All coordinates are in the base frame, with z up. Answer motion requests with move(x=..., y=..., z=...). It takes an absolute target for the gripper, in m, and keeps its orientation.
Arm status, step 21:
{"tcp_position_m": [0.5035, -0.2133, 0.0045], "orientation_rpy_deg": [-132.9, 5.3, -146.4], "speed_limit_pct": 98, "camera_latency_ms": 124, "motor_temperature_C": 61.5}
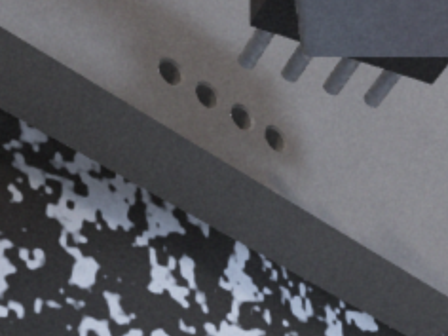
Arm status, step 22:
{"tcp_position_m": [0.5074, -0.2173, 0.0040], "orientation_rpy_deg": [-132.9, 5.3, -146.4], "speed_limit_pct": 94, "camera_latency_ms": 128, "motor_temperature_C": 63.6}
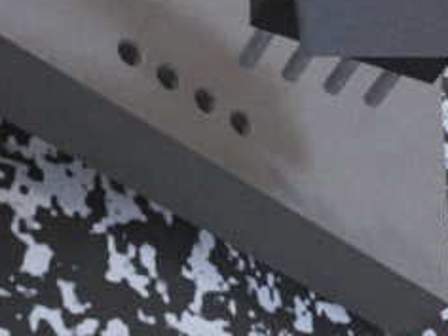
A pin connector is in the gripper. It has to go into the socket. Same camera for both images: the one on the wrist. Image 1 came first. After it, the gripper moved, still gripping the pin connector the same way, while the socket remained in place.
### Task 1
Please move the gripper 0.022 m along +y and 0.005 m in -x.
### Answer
move(x=0.5024, y=-0.1953, z=0.0040)
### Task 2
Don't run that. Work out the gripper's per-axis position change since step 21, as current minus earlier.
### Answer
[0.0039, -0.0040, -0.0005]
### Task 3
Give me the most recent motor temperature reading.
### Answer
63.6 C
